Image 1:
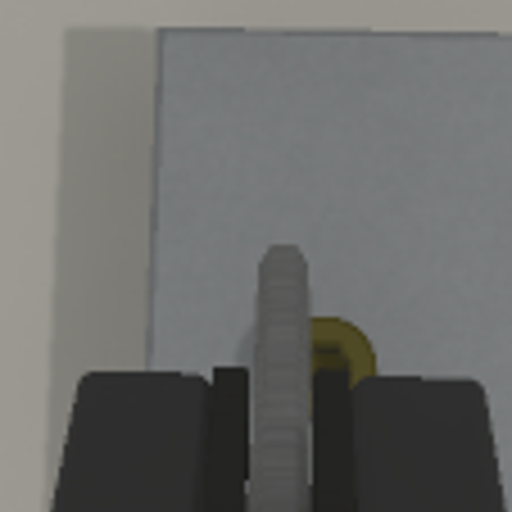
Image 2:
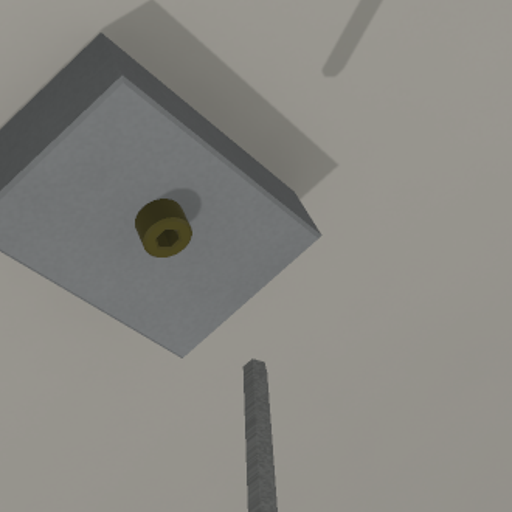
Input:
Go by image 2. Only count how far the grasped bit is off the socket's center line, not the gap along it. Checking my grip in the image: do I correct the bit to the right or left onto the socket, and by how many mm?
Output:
Left, 2.9 mm
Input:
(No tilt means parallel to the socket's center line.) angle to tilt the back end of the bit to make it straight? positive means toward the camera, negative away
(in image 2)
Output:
-24°
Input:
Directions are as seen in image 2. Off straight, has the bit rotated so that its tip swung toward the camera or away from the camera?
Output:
Away from the camera
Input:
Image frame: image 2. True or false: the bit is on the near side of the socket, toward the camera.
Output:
False
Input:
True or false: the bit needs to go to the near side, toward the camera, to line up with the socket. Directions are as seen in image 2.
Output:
True
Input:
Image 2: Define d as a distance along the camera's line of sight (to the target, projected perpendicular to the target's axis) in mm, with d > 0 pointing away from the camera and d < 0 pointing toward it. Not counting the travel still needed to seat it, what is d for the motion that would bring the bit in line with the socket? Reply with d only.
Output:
-1.7
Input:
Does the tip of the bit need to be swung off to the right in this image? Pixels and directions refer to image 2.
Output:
No.
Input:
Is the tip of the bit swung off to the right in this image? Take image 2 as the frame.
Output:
Yes.
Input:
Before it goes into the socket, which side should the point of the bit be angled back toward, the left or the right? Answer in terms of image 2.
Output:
It should be angled back toward the left.
